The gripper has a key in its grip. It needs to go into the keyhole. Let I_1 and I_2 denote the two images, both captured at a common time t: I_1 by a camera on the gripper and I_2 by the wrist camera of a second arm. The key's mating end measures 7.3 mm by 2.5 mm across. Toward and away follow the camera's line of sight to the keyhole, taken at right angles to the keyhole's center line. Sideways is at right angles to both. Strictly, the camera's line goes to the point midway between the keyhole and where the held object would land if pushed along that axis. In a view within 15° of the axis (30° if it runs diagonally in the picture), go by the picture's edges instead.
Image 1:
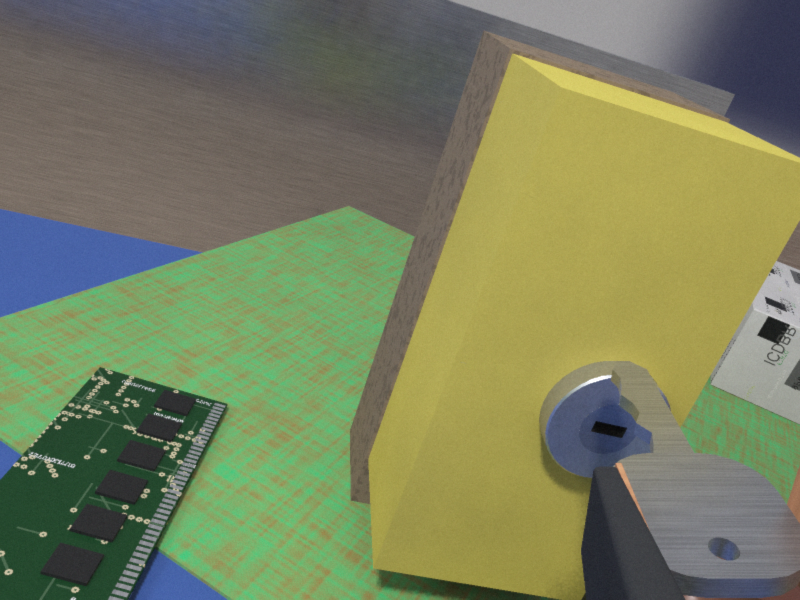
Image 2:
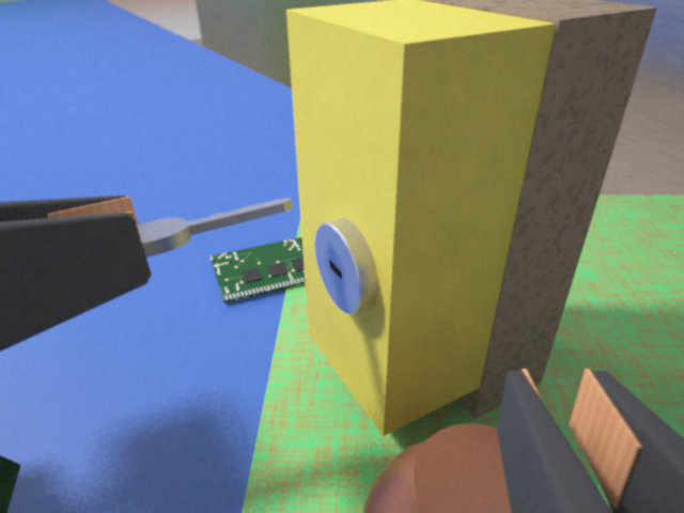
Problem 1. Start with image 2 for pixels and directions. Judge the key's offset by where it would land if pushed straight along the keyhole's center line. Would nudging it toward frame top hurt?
Yes
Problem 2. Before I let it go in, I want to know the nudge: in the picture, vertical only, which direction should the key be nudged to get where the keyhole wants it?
Down
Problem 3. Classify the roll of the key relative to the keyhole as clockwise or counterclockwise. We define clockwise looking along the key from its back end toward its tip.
counterclockwise
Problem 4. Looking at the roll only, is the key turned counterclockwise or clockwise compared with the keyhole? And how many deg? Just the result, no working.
counterclockwise, 17.0 degrees
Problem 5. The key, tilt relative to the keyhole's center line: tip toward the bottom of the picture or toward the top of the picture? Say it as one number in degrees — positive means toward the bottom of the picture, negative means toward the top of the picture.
1.0
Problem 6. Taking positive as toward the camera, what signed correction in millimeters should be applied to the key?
-3 mm
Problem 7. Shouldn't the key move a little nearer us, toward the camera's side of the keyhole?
No
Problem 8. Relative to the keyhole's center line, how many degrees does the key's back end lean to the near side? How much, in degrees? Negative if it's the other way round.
-3.8
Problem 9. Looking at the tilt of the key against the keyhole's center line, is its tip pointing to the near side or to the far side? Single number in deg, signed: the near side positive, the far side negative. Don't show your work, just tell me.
3.8
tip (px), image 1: (622, 366)
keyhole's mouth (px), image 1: (608, 429)
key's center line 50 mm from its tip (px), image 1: (728, 571)
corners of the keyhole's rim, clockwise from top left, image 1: (595, 420), (627, 427), (621, 438), (590, 431)
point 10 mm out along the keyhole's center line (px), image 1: (624, 459)
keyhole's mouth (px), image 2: (335, 269)
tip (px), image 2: (290, 202)
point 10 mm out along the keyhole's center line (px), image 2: (304, 279)
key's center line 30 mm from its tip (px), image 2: (180, 230)
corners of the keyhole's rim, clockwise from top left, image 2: (329, 259), (342, 272), (342, 280), (329, 267)
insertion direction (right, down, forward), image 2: [0.87, -0.28, 0.40]
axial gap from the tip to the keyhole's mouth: 0.9 cm
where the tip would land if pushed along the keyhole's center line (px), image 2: (318, 195)
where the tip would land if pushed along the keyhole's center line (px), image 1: (607, 343)
